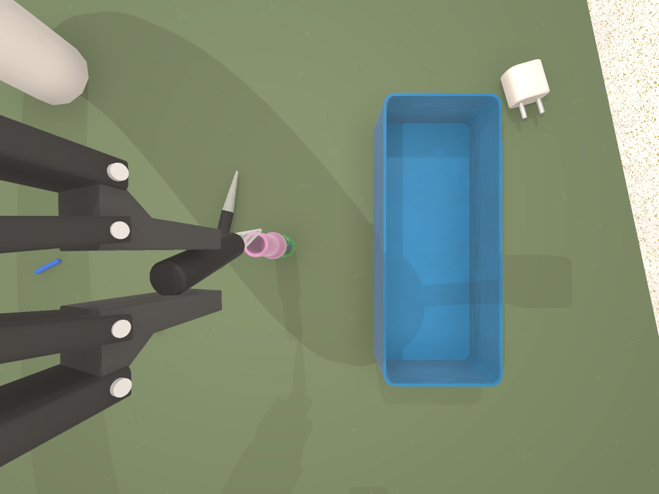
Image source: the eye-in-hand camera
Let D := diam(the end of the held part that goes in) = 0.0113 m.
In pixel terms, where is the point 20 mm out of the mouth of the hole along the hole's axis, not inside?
[247, 243]
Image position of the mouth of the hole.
[255, 244]
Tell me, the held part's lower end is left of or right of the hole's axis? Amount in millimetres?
4.6 mm right
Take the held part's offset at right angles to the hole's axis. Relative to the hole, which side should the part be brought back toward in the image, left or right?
Left
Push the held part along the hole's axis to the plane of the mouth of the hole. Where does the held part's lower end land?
[262, 231]
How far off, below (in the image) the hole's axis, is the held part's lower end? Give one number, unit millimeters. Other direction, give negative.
-8.8
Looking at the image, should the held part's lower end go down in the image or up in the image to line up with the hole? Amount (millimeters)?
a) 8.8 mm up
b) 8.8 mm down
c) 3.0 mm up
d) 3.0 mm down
b
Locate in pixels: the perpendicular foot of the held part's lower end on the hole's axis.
[252, 244]
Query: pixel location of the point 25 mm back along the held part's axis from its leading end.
[246, 237]
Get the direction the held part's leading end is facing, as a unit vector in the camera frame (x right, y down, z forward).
[0.09, -0.22, 0.97]
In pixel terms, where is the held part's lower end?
[260, 230]
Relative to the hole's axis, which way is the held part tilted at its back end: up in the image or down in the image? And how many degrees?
13° down
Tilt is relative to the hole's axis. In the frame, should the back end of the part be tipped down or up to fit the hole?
up
